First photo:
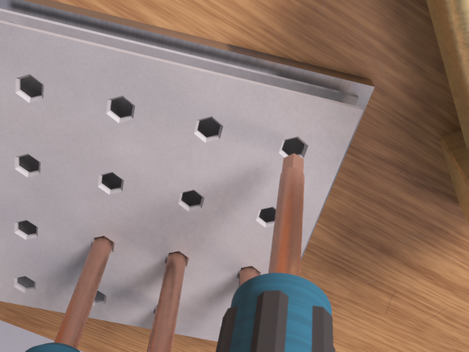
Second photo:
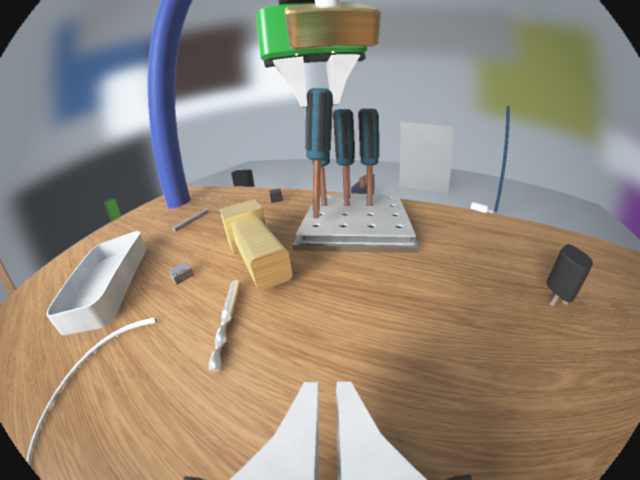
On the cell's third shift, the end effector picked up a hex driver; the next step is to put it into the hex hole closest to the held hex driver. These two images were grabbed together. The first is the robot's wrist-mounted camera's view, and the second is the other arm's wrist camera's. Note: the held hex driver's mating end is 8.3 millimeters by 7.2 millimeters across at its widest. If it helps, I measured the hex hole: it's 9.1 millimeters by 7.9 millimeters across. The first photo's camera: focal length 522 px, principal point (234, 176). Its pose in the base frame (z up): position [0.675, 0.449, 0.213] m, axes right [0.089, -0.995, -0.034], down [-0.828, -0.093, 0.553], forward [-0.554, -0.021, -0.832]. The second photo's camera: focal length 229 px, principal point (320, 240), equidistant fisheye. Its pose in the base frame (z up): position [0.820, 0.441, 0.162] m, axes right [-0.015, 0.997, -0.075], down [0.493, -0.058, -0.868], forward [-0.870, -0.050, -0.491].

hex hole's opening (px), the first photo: (293, 149)
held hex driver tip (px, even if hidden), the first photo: (293, 162)
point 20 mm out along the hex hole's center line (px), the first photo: (296, 179)
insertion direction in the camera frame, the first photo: [0.03, -0.55, 0.83]
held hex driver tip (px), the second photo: (315, 217)
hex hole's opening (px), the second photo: (316, 225)
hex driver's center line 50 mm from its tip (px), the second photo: (317, 175)
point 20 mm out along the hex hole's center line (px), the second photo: (314, 209)
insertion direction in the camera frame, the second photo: [0.07, 0.87, 0.49]
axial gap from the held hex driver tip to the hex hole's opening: 10.2 mm
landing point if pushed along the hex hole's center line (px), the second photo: (316, 225)
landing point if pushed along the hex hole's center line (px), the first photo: (291, 148)
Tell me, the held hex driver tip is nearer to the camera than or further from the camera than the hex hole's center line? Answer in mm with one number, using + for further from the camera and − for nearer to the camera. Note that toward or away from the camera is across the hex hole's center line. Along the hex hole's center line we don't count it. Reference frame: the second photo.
-0.4
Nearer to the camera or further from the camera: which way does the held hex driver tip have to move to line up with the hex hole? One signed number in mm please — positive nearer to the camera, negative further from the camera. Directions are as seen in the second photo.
-0.4
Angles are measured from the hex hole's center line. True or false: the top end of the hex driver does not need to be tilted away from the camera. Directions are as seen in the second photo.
False
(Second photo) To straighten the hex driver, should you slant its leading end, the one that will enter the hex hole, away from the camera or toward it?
toward
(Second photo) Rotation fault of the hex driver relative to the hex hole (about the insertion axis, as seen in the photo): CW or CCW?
CCW
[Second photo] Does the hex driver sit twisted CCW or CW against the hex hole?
It sits twisted 15° CCW.
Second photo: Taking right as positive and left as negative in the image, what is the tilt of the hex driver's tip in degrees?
-6°
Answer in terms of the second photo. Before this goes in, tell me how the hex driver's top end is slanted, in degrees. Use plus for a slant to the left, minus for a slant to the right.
-6°
